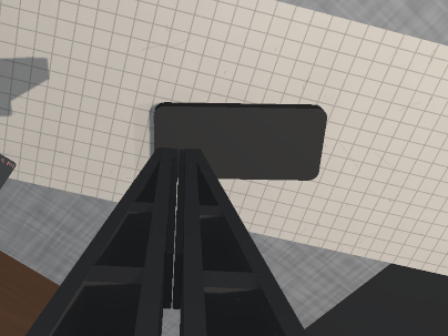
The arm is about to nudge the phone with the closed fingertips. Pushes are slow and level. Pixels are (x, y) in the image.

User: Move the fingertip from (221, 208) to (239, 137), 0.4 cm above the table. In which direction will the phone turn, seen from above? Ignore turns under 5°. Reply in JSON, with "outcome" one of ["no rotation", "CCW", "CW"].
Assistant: {"outcome": "no rotation"}
